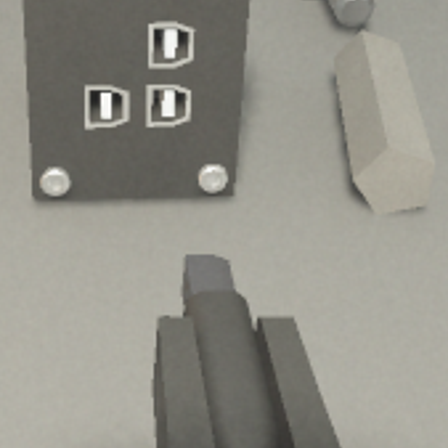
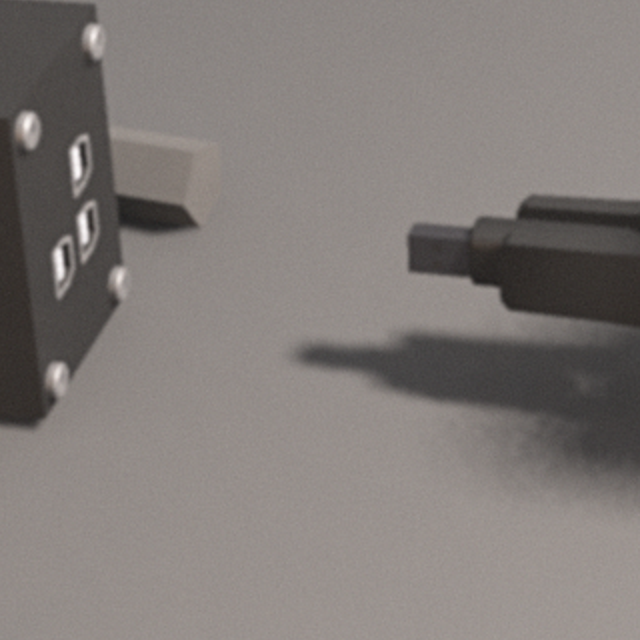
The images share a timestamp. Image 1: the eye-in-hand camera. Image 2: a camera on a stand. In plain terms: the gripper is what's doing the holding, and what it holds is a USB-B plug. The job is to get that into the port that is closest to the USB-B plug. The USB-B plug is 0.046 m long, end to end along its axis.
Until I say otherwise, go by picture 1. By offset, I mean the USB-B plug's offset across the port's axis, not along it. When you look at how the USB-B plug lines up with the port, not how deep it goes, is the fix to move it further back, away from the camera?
Yes
